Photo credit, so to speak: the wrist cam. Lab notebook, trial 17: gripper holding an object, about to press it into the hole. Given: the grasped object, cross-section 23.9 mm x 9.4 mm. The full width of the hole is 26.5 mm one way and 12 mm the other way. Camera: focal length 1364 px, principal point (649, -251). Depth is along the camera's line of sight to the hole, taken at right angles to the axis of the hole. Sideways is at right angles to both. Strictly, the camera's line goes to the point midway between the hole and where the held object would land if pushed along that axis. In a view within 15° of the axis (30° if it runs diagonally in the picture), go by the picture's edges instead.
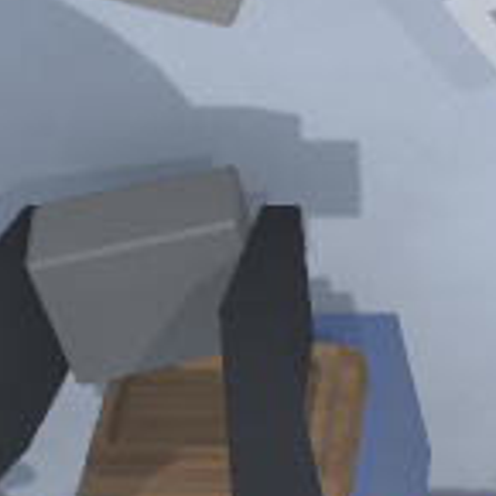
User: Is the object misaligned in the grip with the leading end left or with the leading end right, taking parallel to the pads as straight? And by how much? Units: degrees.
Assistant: 0°

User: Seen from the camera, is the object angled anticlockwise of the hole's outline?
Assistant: Yes

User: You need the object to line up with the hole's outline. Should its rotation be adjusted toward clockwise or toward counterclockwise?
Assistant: It should be adjusted toward clockwise.

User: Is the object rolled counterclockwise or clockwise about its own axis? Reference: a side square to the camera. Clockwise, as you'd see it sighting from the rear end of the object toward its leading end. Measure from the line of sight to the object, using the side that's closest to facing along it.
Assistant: Clockwise

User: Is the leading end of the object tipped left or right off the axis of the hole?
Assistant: Left

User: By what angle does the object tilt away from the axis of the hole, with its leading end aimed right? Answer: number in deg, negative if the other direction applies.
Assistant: -3

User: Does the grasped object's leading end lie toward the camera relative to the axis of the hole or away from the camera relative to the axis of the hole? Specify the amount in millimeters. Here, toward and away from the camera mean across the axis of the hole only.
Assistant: Away, 5.0 mm

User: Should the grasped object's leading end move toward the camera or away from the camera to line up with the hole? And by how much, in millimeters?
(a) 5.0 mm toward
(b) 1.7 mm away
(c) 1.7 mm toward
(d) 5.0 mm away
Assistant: a

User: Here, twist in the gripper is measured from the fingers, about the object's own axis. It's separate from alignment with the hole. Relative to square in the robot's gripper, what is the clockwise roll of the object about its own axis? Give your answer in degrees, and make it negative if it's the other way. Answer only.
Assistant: -14

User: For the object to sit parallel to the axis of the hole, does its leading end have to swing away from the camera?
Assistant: Yes

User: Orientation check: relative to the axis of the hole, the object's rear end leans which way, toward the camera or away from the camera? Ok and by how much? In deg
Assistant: Away, 5°

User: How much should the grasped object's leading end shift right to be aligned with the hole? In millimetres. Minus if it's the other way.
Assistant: +0.9
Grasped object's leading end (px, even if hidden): (177, 334)
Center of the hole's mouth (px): (215, 399)
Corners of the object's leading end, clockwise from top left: (87, 327), (265, 288), (267, 342), (82, 384)
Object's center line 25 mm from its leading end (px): (134, 213)
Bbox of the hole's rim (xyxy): [101, 355, 323, 446]
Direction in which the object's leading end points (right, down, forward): [0.01, 0.82, 0.57]
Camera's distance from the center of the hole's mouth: 20.9 cm
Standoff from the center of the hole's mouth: 10.7 mm
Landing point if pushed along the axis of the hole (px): (195, 373)
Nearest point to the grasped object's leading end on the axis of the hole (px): (198, 362)
